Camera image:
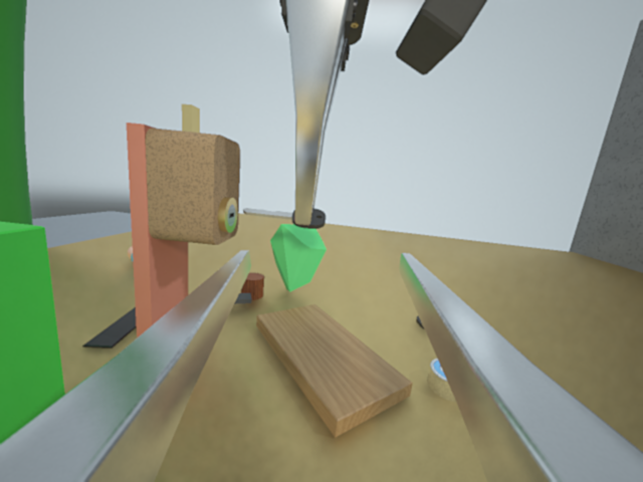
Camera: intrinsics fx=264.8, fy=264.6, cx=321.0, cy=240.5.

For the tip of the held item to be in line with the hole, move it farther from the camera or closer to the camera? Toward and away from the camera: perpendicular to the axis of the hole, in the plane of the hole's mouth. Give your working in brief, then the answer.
Leading end at [243, 210], hole at [231, 215]
Gap along the axis ≈ 0.2 mm
Pushed straight in, it lands at [243, 210]
Its miss has a component of 10.9 px farther from the camera
Scale that way ≈ 0.52 px/mm
Offset = 10.9 / 0.52 = 21.0 mm
Answer: Closer
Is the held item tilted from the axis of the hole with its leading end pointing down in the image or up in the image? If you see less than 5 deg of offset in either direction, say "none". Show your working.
Leading end at [243, 210]
50 mm back along its center line: [315, 218]
If it were straight, that would be at [315, 217]
The difference has a component of 0.5 px down in the image
At about 1.45 px/mm, that's 0.5 / 1.45 = 0.3 mm
Its tail end leans asin(0.3 / 50) = 0° that way
Answer: none
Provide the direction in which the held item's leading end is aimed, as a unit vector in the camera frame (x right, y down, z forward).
[-0.99, -0.11, -0.04]
